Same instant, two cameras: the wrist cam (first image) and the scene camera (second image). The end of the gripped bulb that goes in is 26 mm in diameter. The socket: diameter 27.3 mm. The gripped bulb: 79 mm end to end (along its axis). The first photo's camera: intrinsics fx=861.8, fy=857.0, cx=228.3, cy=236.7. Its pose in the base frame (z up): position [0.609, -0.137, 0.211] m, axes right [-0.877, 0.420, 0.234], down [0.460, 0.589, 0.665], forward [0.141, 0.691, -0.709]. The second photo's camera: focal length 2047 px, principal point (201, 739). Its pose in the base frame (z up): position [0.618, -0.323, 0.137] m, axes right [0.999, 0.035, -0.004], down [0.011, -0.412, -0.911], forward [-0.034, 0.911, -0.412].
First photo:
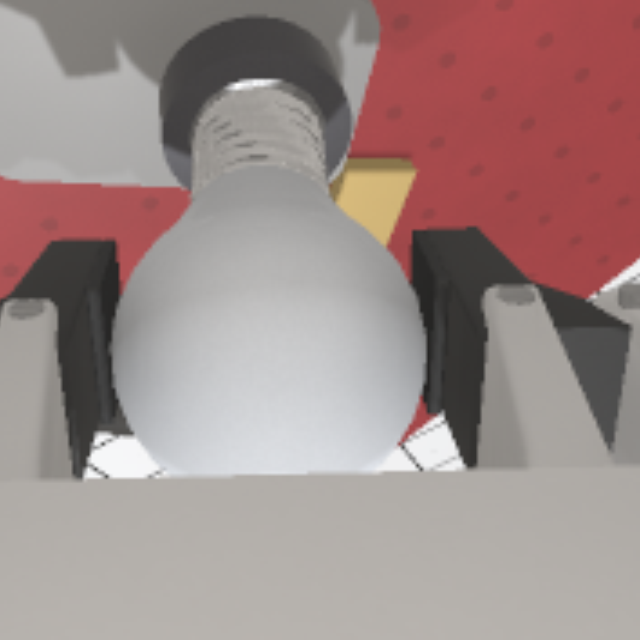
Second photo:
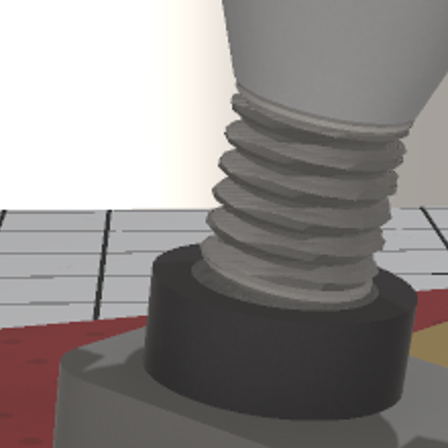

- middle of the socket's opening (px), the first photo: (257, 136)
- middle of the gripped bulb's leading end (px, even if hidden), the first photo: (257, 138)
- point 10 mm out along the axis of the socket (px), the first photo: (264, 166)
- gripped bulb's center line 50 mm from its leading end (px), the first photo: (266, 322)
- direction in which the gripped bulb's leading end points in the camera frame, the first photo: [0.00, -0.67, 0.74]
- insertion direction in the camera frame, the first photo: [-0.10, -0.67, 0.74]
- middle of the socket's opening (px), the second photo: (285, 280)
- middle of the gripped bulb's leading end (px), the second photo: (285, 273)
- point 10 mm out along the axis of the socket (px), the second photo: (294, 211)
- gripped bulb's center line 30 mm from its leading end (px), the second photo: (332, 63)
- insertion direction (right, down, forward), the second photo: [-0.11, 0.87, 0.48]
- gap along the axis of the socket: 1 mm
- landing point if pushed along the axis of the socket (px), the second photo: (284, 281)
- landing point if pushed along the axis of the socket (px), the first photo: (256, 134)

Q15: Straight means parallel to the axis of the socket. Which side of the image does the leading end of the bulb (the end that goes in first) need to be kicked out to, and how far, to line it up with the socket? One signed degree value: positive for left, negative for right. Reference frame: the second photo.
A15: -5°

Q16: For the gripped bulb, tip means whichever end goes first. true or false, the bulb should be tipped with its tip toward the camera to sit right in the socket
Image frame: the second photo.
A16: true

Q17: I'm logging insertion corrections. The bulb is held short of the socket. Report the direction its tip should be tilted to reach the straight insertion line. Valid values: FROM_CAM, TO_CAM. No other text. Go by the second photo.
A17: TO_CAM
